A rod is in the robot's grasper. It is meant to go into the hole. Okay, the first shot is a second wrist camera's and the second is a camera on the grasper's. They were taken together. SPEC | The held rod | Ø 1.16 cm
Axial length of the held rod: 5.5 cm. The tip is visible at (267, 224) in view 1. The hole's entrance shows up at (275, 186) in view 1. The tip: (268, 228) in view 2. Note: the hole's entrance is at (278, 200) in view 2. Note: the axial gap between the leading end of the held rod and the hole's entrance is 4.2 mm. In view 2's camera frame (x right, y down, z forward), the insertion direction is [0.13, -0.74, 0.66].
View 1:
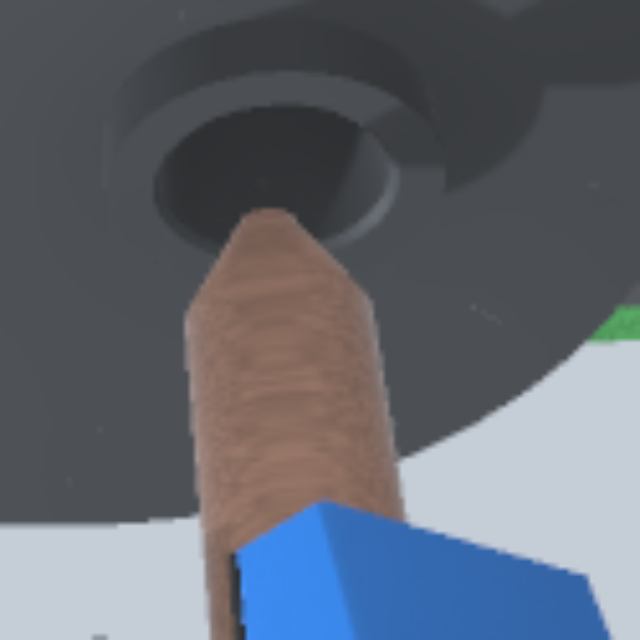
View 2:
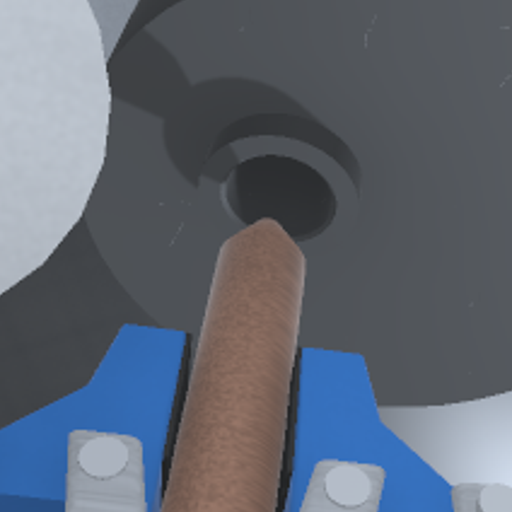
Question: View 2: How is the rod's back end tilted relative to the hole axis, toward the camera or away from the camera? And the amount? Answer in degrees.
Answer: 3 degrees toward
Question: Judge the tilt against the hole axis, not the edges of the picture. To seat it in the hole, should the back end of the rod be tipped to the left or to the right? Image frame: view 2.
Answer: left
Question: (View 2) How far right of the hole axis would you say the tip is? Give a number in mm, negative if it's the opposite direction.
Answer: 0
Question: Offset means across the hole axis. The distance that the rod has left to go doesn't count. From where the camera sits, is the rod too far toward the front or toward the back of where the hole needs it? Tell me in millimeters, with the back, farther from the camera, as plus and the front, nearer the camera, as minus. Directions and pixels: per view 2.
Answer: +2 mm
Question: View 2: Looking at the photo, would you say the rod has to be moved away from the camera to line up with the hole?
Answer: No
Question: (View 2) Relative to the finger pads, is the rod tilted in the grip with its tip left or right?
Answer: right
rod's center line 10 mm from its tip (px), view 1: (283, 362)
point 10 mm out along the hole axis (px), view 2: (265, 251)
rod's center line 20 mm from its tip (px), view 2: (249, 336)
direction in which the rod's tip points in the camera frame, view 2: [0.07, -0.71, 0.70]
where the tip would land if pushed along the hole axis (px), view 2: (273, 208)
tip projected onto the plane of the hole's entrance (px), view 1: (261, 174)
